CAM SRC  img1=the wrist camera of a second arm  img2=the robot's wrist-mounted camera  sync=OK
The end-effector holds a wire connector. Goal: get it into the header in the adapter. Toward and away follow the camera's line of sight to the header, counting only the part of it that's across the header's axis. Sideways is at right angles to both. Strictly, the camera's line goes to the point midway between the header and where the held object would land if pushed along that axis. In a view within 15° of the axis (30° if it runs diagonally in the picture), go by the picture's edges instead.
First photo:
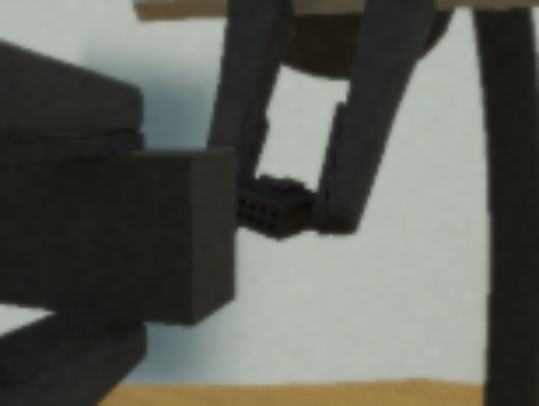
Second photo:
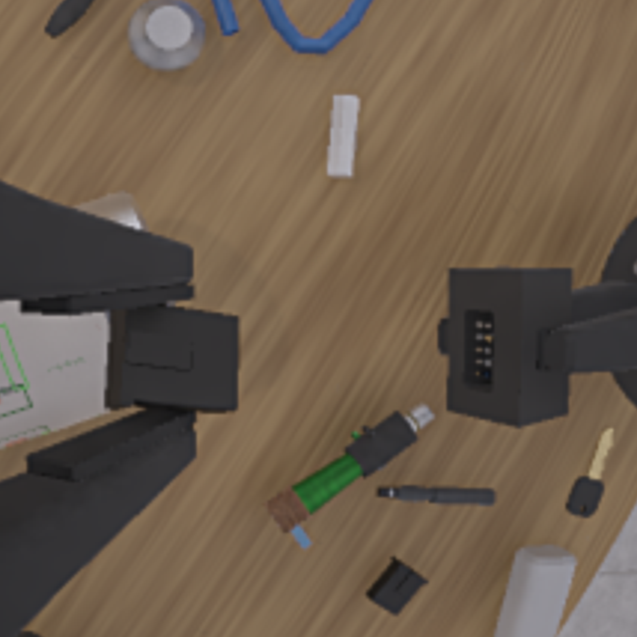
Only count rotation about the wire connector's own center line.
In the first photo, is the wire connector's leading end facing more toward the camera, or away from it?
toward
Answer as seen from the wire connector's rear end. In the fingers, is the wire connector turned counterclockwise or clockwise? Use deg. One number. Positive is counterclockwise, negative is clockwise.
+16
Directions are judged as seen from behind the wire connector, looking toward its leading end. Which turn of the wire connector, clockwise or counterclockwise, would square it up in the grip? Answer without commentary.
clockwise
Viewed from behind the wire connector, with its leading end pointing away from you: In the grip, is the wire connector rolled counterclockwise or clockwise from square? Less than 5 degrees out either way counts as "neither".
counterclockwise
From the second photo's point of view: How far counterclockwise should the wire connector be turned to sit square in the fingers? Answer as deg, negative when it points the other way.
-16
